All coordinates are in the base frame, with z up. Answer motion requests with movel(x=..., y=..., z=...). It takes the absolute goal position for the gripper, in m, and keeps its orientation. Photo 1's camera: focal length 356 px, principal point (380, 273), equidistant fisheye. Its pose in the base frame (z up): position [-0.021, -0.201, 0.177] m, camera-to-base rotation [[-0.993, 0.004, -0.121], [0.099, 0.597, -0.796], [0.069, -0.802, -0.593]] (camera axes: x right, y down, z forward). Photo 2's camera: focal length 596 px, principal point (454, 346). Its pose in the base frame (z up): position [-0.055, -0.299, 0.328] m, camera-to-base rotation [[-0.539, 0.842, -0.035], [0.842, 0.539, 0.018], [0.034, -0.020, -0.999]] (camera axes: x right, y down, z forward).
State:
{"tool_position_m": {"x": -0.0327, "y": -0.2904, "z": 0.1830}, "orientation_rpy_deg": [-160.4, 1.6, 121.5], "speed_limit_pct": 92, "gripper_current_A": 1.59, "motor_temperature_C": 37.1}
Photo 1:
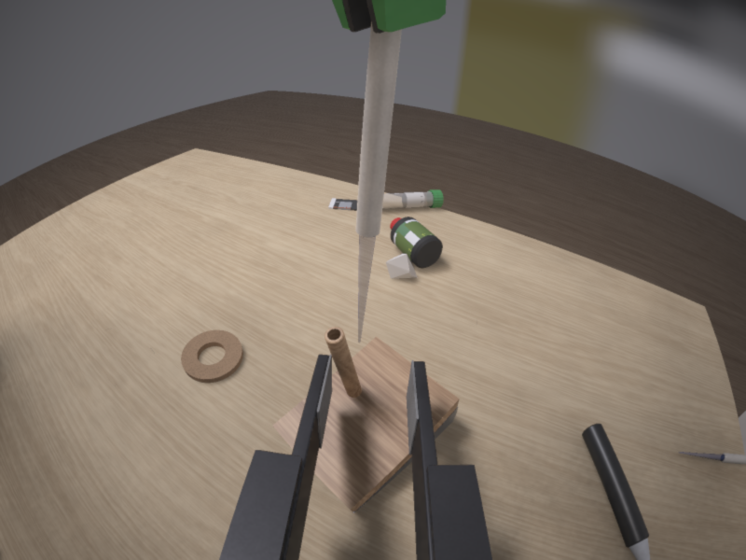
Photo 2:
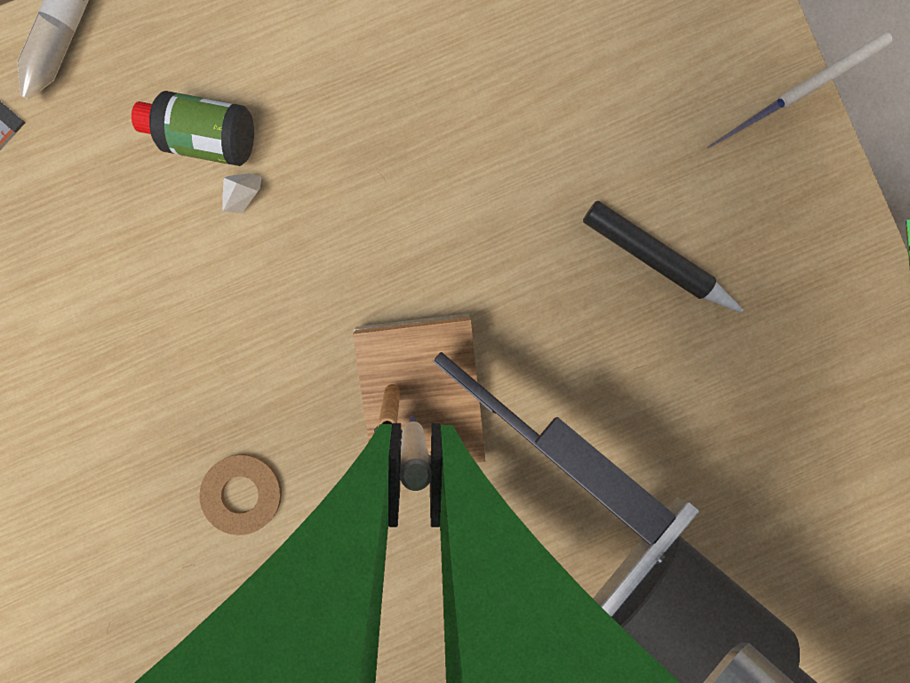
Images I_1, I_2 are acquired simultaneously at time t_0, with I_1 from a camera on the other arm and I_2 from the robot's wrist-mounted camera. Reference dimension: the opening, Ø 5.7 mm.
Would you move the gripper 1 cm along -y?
movel(x=-0.0327, y=-0.3004, z=0.1830)

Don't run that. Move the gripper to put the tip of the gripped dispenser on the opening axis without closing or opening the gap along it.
movel(x=-0.0227, y=-0.2966, z=0.1821)
